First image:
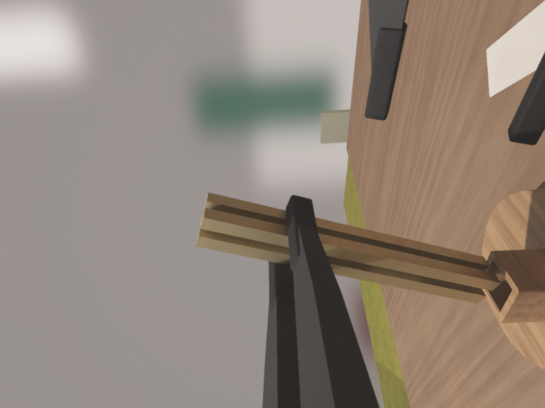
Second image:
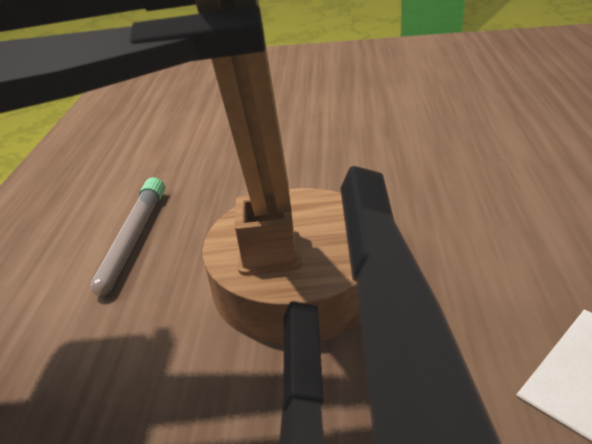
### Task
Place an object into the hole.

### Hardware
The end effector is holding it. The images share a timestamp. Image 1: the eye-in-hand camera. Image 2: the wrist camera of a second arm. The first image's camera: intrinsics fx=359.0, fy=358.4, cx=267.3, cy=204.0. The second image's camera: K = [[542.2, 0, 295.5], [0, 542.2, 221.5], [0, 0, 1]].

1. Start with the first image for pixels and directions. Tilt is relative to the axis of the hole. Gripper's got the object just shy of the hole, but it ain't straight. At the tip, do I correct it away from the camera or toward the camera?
Toward
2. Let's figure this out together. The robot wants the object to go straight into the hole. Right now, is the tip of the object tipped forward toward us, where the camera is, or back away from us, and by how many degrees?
Back away from us, 18 degrees.
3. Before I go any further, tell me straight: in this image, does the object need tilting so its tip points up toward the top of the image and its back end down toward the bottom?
Yes
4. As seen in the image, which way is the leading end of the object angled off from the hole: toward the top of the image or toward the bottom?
bottom
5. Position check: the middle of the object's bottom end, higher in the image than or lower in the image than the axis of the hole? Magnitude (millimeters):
Higher, 3.1 mm
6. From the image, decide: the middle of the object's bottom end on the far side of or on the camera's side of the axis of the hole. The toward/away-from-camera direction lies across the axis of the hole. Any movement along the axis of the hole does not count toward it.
Far side
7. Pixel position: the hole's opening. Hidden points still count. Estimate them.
[496, 286]
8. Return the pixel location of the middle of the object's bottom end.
[481, 280]
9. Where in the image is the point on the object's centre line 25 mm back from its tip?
[433, 269]
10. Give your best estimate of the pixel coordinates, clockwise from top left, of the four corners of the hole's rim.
[493, 261], [511, 289], [498, 311], [482, 283]
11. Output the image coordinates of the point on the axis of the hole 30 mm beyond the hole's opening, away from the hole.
[426, 288]
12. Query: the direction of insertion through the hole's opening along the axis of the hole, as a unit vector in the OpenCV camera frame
[1.00, -0.05, -0.06]
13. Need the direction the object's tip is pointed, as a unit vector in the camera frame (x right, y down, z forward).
[0.95, 0.22, 0.20]
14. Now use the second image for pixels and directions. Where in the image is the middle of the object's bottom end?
[271, 198]
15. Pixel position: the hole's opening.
[263, 209]
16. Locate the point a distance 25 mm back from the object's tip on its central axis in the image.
[263, 160]
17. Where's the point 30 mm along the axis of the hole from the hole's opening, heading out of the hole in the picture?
[253, 144]
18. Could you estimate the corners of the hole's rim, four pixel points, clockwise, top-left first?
[244, 200], [280, 196], [282, 217], [244, 222]
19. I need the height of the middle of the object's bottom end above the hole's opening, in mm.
4.5 mm
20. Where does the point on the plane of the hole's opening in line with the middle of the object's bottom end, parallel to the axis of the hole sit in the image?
[273, 207]
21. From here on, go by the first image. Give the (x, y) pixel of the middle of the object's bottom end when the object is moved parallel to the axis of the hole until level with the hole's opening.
[491, 279]
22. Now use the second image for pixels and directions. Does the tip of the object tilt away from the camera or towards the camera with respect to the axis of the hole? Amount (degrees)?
Away, 21°
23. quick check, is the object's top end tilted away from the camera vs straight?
no
